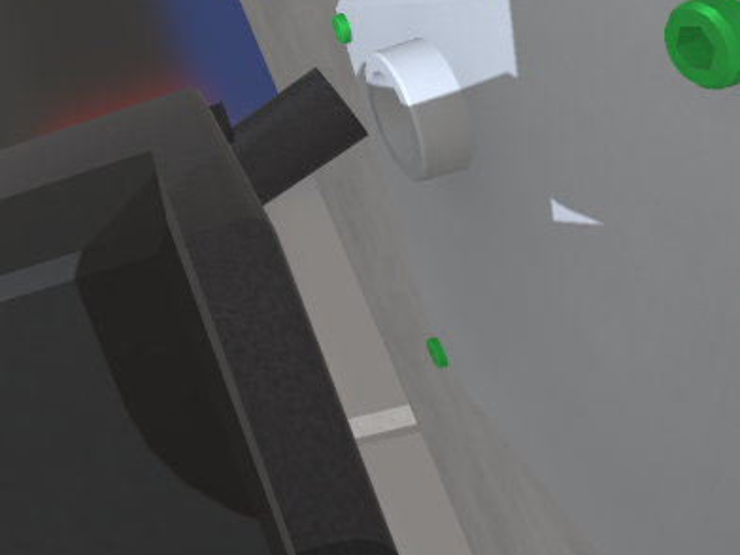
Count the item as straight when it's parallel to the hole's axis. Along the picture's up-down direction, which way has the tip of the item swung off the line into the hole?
Upward

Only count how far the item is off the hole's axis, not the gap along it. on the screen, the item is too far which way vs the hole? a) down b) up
b

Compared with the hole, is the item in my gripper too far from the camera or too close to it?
It's too far from the camera.

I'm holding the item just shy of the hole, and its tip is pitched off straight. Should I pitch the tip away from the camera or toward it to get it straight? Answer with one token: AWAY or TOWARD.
AWAY
